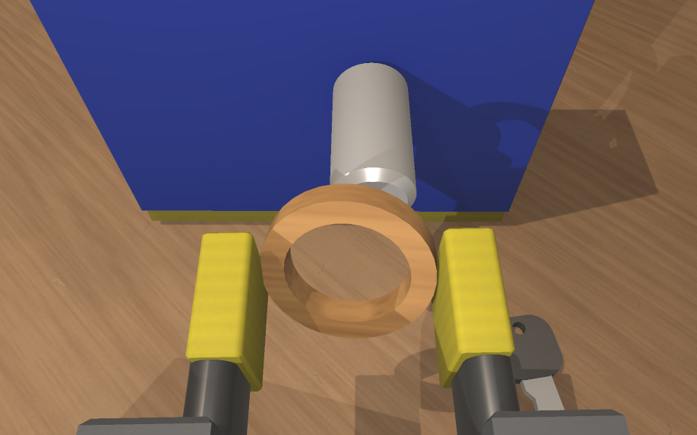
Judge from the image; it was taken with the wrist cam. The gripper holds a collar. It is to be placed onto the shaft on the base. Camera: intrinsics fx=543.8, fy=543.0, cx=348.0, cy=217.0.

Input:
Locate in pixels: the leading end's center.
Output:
(350, 255)
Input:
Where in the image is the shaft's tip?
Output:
(373, 203)
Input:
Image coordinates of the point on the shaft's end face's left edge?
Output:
(338, 203)
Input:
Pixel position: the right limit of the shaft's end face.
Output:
(407, 202)
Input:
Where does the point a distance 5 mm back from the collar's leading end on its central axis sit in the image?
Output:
(347, 273)
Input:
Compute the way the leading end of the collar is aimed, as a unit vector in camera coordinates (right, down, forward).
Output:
[0.11, -0.56, 0.82]
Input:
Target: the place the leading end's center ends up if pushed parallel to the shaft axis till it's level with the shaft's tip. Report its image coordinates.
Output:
(350, 182)
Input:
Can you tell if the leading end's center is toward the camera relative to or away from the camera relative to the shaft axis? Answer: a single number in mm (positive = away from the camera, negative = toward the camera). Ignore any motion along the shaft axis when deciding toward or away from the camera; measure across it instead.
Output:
-7.2
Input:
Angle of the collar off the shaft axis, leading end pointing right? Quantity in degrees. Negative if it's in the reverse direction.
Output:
+6
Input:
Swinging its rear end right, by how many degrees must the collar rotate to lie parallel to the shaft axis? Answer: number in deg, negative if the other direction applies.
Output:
+6
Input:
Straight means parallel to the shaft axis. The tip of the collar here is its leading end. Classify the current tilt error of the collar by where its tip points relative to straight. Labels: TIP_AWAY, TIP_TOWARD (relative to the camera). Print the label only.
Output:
TIP_AWAY
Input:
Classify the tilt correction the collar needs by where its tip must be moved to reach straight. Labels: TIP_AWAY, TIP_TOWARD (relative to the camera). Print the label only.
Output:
TIP_TOWARD
